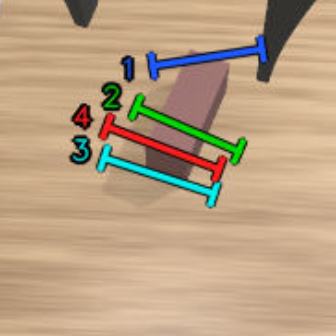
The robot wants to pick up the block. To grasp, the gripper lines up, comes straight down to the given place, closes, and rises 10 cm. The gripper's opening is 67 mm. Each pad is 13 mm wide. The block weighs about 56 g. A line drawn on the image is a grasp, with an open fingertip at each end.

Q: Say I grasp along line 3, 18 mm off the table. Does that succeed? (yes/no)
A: yes
